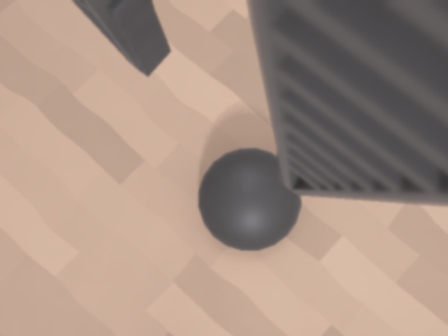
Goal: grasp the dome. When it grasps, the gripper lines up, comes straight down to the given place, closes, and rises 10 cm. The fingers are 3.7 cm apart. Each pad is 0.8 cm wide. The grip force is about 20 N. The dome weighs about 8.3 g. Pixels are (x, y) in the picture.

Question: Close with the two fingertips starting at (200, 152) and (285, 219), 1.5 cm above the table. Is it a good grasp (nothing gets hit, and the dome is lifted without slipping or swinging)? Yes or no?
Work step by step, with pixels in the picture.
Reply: Way in: clear.
The fingers overlap it by 0.4 cm from their tips.
They meet a corner or a slope.
That's too steep for friction to hold.
Answer: No
